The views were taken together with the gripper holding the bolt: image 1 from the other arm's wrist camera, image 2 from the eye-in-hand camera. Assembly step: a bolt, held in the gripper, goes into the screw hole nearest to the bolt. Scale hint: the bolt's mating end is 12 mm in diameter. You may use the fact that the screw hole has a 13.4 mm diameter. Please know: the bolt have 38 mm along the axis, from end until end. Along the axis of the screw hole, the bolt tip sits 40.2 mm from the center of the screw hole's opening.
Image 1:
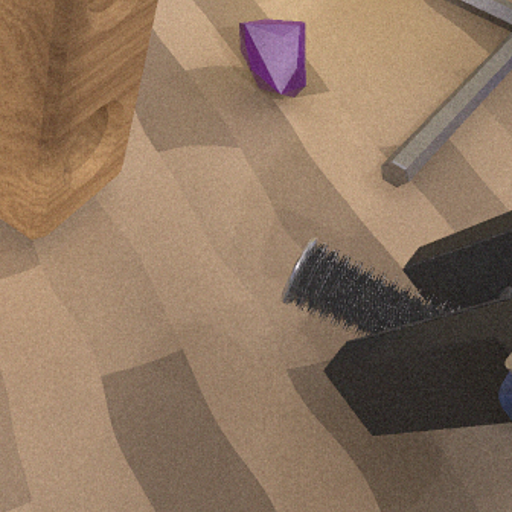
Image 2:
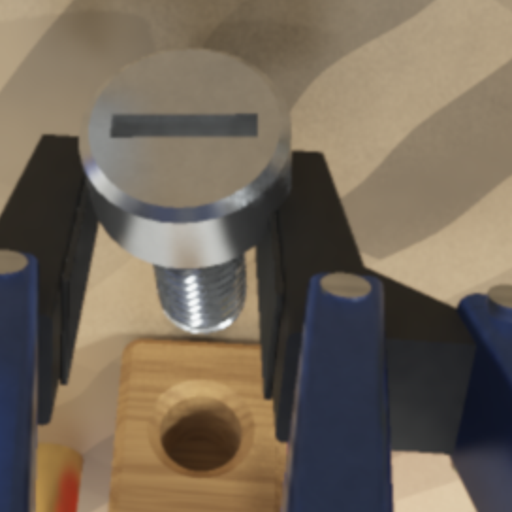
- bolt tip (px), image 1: (296, 269)
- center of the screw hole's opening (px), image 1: (94, 145)
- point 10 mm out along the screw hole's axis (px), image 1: (140, 173)
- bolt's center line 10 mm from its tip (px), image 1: (356, 298)
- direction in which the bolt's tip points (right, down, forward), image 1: [-0.82, -0.43, 0.37]
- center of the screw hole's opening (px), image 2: (200, 428)
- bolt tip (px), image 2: (203, 295)
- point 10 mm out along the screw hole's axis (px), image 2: (202, 400)
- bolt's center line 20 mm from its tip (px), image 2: (194, 216)
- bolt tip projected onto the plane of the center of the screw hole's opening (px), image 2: (197, 424)
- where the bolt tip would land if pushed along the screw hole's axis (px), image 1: (95, 146)

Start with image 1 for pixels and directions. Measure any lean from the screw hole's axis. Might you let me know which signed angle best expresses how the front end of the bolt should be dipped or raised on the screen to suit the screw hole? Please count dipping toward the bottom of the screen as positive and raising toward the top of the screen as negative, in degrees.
-5.3°

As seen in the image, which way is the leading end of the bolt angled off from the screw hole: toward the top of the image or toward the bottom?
bottom

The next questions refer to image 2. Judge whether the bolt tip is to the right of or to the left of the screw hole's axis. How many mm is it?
0.5 mm left
